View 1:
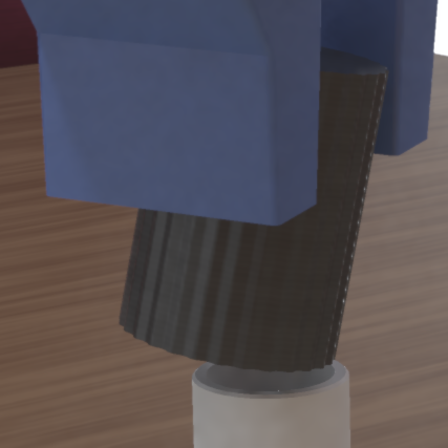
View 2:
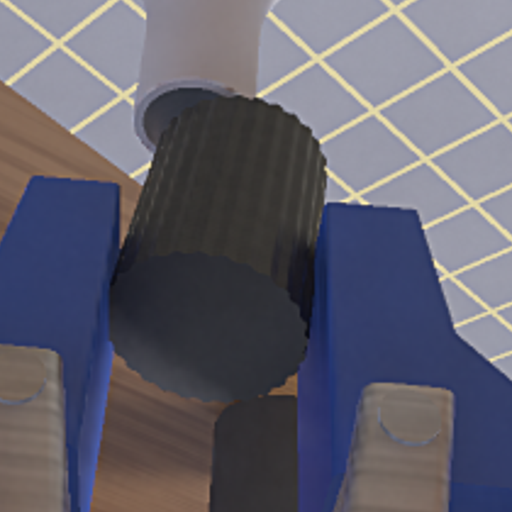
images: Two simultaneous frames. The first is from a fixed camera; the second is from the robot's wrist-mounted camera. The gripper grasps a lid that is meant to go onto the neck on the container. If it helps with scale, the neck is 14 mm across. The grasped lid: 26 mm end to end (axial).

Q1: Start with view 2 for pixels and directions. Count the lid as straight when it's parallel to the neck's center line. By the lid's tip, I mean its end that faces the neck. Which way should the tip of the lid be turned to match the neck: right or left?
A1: Left
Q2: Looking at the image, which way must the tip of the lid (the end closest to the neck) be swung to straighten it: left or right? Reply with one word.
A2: left
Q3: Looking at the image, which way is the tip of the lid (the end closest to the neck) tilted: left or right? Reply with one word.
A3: right
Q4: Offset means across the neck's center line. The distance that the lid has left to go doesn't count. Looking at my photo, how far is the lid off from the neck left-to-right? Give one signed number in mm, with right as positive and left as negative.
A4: +5.6 mm
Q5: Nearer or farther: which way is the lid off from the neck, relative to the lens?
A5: Farther
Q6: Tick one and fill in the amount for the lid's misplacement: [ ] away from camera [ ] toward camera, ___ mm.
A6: Away from camera, 1.8 mm
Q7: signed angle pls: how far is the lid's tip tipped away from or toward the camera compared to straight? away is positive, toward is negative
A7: +10°
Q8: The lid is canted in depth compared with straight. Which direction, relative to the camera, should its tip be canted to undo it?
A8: Toward the camera
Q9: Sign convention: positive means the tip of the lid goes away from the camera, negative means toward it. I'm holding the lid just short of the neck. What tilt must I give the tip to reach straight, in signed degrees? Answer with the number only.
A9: -10
